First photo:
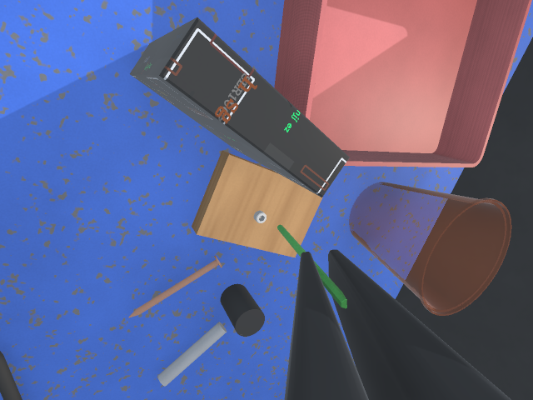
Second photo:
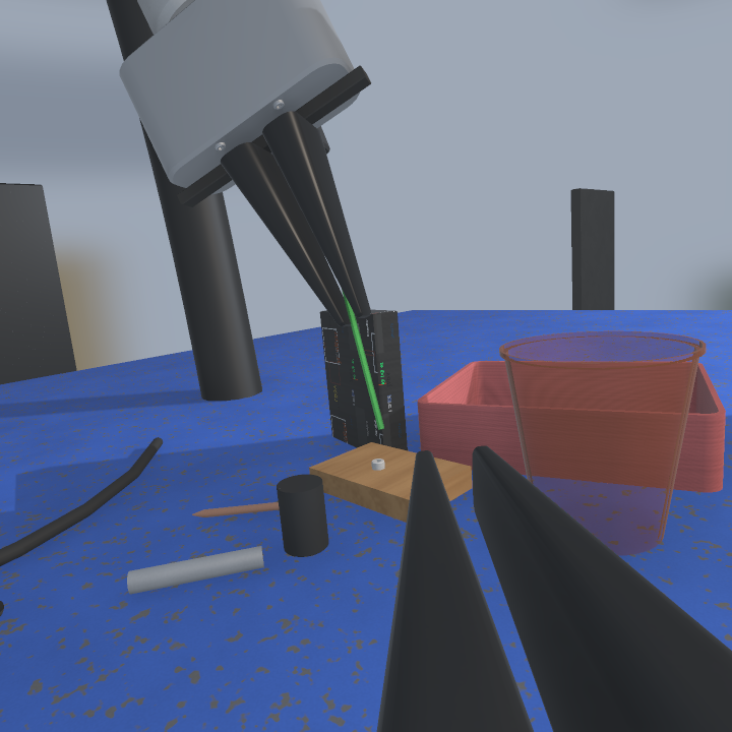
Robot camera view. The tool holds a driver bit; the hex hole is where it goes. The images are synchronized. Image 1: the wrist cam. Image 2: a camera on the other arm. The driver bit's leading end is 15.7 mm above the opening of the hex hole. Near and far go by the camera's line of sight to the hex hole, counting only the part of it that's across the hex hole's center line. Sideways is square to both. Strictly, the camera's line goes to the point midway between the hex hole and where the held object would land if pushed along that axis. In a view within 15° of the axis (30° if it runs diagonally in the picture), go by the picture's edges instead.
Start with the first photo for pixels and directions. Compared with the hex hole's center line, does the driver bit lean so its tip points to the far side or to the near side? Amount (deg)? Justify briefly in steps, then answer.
Tip at (279, 227)
50 mm back along its center line: (311, 264)
If it were straight, that would be at (340, 278)
The difference has a component of 26.6 px to the near side
At about 1.86 px/mm, that's 26.6 / 1.86 = 14.3 mm
Its rear end leans asin(14.3 / 50) = 17° that way, so its tip points to the far side
=> 17° to the far side
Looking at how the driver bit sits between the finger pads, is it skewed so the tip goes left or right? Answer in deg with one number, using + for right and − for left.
-10
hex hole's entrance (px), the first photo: (261, 218)
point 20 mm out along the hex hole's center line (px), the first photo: (278, 233)
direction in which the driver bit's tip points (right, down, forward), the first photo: [-0.19, -0.19, 0.96]
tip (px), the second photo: (381, 429)
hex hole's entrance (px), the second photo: (377, 460)
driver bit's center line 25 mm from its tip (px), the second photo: (368, 378)
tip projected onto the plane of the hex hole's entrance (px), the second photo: (384, 460)
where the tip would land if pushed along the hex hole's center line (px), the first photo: (266, 216)
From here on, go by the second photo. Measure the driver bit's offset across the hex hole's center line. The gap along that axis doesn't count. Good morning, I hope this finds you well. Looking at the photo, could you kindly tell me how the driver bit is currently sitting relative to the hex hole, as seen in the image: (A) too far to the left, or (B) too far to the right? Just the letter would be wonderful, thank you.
B
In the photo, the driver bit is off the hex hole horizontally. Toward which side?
The right side
